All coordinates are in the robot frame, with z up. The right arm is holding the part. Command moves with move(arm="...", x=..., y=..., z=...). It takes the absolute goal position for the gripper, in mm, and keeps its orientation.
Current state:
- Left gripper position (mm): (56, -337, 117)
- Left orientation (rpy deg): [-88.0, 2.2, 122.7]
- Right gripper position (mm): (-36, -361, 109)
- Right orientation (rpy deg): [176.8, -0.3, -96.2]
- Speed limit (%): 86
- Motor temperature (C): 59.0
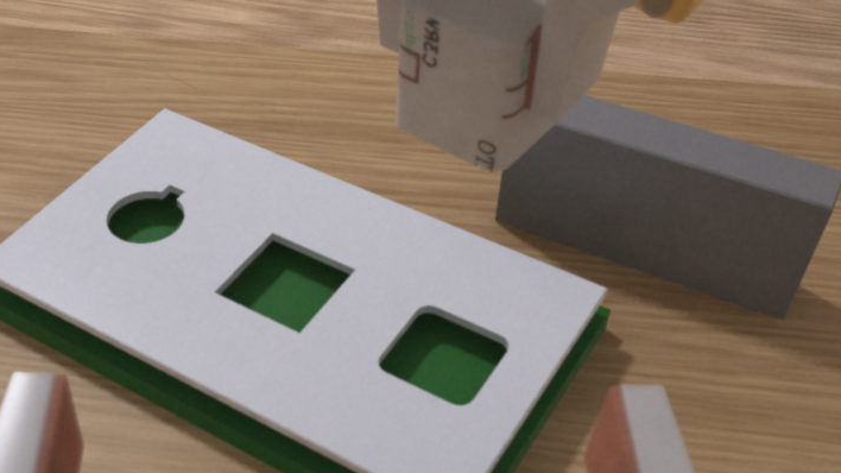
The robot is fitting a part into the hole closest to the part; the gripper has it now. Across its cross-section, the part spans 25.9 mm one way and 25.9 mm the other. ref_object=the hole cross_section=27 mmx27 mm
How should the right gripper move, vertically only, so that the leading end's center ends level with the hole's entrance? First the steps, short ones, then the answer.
Now at (-36, -361, 109)
Move by (0, 0, -79)
x: -36 + 0 = -36
y: -361 + 0 = -361
z: 109 - 79 = 30
Answer: move(arm="right", x=-36, y=-361, z=30)

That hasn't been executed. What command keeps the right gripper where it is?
move(arm="right", x=-36, y=-361, z=109)
